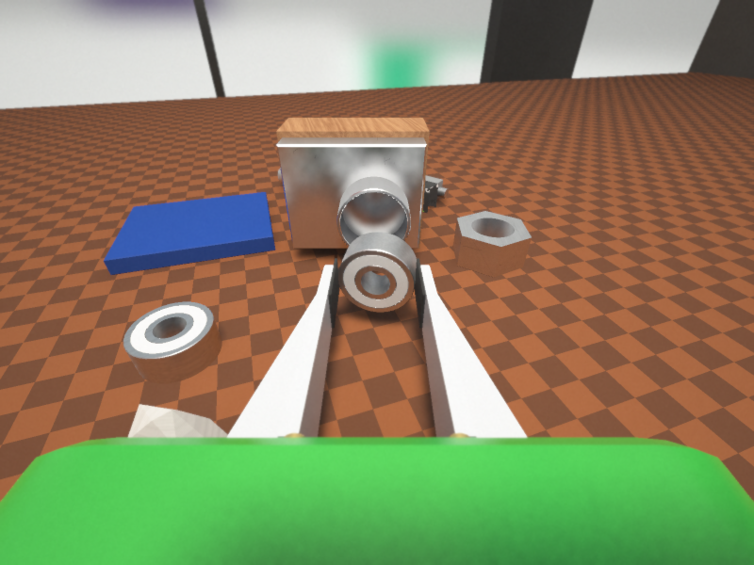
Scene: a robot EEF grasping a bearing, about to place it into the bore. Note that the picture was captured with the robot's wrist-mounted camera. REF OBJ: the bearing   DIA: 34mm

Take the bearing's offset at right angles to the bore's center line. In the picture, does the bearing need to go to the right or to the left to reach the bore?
It needs to go to the left.
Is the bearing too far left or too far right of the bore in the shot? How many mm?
Right, 3.4 mm
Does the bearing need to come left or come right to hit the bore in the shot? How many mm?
Left, 3.4 mm
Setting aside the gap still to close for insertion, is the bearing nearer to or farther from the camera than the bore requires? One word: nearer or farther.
farther
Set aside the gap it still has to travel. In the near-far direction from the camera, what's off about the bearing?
It's too far from the camera.
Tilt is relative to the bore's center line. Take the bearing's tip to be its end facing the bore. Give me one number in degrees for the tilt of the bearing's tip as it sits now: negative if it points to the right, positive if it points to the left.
-9.6°
